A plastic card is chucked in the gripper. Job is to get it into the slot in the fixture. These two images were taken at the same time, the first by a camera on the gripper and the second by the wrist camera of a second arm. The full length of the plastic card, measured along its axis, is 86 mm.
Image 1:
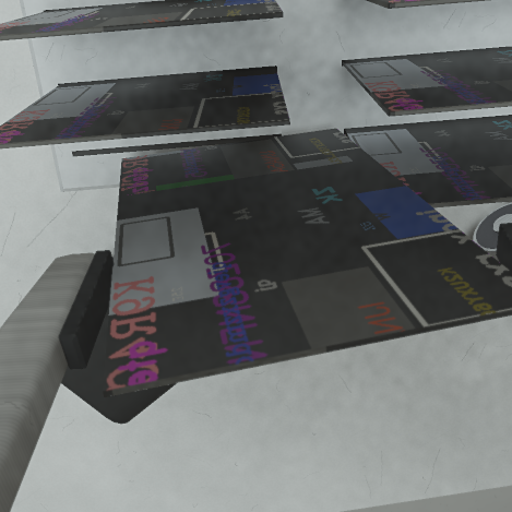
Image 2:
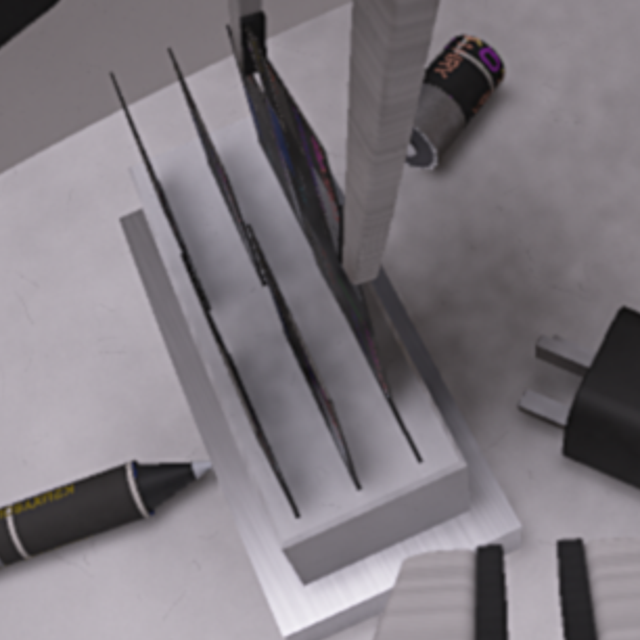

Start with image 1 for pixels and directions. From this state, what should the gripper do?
Tilt the plastic card's rear end 9 degrees left and 3 degrees to the far side, pivoting on its leading end. Move the plastic card 13.5 mm left and 5.6 mm to the far side. Then push it straight in.
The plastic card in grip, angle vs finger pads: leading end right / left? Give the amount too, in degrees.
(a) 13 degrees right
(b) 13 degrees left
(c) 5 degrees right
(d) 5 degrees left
b
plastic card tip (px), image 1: (232, 144)
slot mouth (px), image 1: (177, 145)
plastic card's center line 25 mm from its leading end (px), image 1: (249, 177)
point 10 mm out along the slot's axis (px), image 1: (172, 157)
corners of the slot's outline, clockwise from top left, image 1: (74, 150), (278, 134), (278, 139), (75, 156)
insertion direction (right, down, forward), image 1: [-0.03, -0.36, 0.93]
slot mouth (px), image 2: (379, 380)
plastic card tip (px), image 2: (352, 327)
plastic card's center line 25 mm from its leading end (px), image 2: (334, 267)
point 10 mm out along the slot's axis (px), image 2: (375, 362)
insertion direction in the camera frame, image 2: [0.03, 0.40, 0.92]
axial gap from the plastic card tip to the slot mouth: 6.8 mm
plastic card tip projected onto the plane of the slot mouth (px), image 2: (355, 340)
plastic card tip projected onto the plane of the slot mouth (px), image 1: (232, 136)
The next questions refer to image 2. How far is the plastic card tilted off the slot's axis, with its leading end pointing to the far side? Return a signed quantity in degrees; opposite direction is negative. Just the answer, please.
-9
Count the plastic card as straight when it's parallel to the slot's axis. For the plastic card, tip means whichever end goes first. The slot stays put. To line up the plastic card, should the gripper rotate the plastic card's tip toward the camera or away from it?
Rotate the tip 9° away from the camera.
